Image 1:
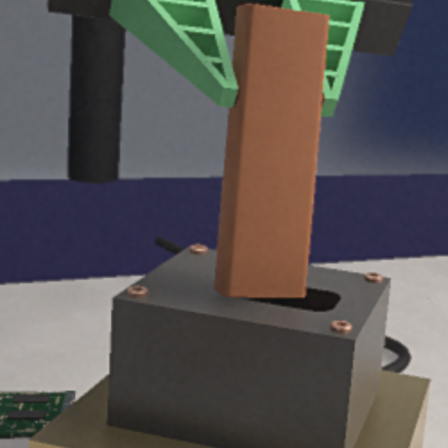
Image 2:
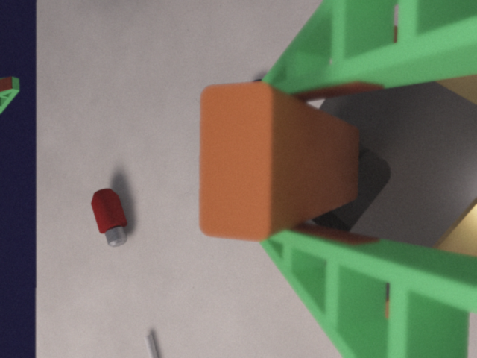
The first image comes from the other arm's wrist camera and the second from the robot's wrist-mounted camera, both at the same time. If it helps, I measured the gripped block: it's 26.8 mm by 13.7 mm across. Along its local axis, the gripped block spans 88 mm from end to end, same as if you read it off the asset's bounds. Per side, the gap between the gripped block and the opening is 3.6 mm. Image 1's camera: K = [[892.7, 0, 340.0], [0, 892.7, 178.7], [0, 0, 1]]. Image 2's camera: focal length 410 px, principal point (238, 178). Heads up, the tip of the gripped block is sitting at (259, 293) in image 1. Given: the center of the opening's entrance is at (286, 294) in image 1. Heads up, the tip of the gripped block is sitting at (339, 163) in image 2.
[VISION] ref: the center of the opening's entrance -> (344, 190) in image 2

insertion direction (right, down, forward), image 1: [-0.09, 0.97, 0.21]
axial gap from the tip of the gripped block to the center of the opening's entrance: 2 mm
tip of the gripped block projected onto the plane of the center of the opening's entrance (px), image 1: (259, 298)

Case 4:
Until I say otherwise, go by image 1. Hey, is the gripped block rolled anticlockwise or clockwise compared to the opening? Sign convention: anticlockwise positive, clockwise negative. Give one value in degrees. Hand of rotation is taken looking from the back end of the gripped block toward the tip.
35

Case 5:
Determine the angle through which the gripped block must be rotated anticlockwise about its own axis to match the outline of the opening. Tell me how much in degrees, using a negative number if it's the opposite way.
-35
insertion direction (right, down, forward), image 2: [0.55, 0.03, 0.83]

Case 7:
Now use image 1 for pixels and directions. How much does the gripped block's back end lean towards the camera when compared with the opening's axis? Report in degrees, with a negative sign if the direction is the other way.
-9

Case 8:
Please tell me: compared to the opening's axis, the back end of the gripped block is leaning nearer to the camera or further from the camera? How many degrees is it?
further, 9 degrees

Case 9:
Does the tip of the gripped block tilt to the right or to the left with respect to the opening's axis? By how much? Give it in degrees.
0 degrees
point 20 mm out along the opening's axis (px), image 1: (291, 234)

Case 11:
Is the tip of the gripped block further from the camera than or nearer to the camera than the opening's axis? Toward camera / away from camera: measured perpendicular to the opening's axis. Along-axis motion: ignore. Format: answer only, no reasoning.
nearer
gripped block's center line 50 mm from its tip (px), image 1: (272, 133)

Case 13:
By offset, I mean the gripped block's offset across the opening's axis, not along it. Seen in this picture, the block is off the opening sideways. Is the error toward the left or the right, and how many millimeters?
Toward the left, 8 mm
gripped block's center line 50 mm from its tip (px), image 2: (298, 162)
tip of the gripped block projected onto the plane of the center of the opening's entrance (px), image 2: (340, 163)
